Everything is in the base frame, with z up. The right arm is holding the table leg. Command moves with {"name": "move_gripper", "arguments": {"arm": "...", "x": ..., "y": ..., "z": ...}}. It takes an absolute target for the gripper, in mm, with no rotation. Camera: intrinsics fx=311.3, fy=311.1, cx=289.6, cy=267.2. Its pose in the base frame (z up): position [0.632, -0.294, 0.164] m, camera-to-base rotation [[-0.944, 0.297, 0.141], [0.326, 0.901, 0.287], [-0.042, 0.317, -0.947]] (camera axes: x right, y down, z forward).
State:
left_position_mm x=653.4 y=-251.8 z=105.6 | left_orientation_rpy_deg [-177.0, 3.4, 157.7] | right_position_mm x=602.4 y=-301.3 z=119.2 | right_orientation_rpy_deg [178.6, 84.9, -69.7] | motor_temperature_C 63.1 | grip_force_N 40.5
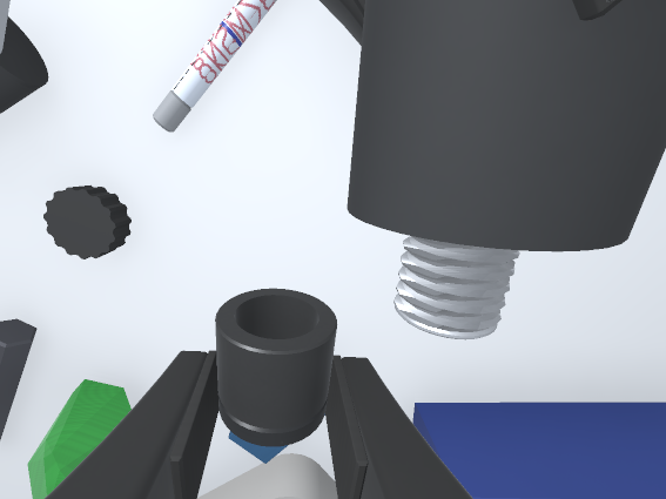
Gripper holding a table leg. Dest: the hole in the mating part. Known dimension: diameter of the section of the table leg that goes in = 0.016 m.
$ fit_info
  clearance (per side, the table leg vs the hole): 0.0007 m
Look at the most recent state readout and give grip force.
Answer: 40.5 N
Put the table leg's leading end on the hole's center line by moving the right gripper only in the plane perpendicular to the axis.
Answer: {"name": "move_gripper", "arguments": {"arm": "right", "x": 628.1, "y": -312.6, "z": 109.5}}
